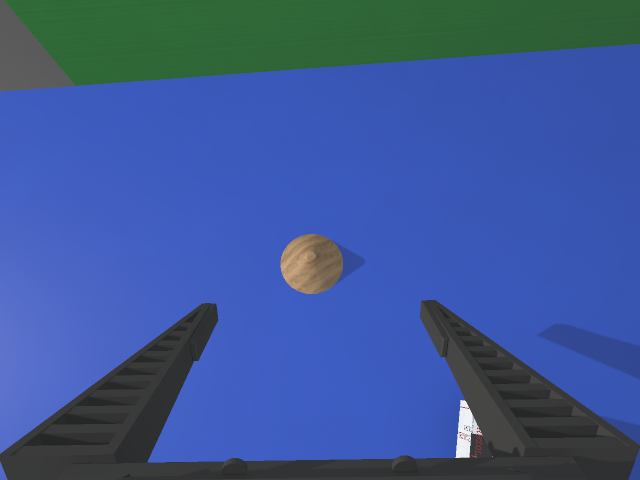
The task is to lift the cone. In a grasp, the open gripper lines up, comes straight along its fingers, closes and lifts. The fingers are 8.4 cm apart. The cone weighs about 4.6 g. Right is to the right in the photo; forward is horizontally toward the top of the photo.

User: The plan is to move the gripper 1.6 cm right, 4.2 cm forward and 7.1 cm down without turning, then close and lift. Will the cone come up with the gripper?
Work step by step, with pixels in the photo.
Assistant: Open fingertips: (279, 264) and (410, 262)
Their height above the table: 0.9 cm
Way in: clear.
The fingers overlap it by 0.4 cm from their tips.
They meet a corner or a slope.
That's too steep for friction to hold.
Answer: No.
